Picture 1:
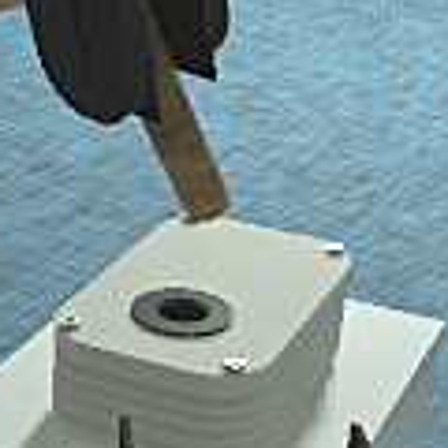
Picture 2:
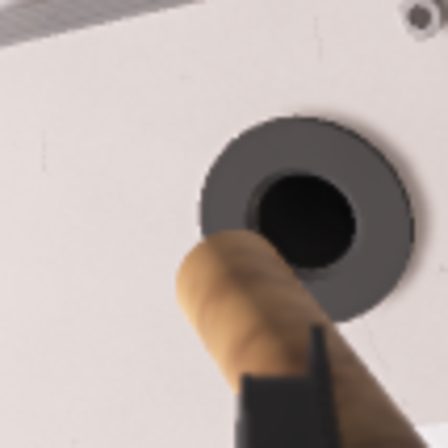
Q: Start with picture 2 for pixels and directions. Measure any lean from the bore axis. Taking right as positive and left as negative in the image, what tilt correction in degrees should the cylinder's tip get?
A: 34°
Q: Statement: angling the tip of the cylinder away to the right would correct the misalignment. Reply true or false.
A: true
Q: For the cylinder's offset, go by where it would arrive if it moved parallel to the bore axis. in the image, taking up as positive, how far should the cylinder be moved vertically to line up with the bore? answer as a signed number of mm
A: -4 mm
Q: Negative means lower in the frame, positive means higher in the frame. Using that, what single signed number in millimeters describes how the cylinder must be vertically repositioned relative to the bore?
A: -4 mm
